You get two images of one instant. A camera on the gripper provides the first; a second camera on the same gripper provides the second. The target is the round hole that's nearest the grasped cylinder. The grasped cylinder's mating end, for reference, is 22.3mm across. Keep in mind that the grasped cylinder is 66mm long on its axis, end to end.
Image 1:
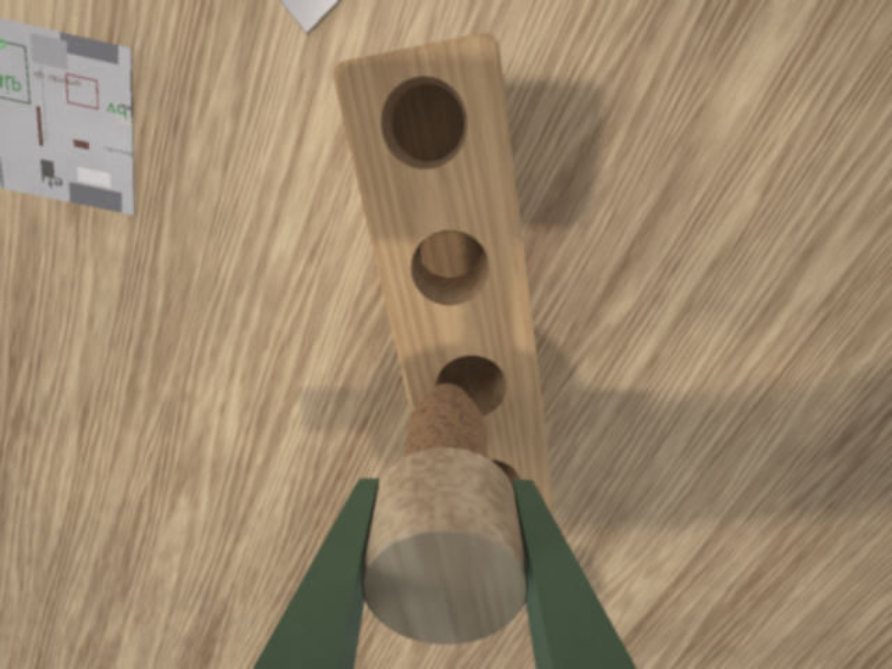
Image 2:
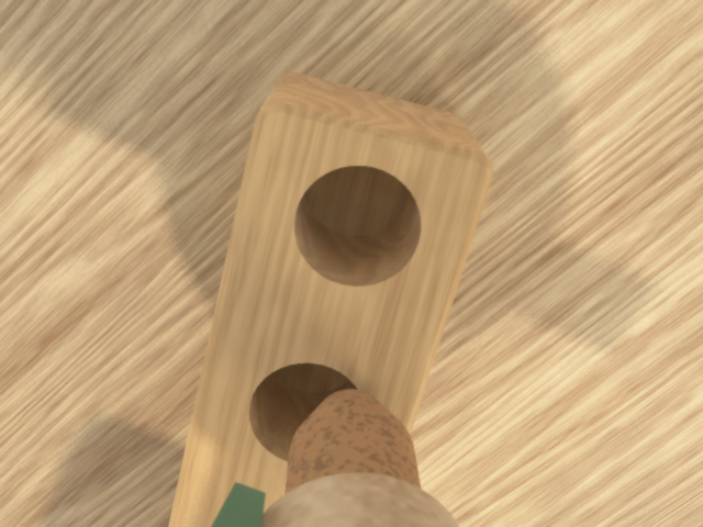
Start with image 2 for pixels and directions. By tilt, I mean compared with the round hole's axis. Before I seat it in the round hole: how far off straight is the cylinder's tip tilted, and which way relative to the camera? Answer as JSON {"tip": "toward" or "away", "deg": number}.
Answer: {"tip": "away", "deg": 2}

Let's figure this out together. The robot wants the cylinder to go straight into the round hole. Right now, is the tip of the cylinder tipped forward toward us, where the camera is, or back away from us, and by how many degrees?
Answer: Back away from us, 2 degrees.

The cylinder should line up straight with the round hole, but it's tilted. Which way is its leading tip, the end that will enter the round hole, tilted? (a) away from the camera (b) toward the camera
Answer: a

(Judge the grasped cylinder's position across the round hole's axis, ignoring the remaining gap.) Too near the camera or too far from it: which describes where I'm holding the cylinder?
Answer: Too near the camera.

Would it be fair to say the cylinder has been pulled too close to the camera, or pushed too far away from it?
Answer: pulled

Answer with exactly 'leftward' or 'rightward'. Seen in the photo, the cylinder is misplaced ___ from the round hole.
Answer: rightward

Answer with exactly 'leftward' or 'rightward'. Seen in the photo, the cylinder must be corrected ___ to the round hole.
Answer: leftward
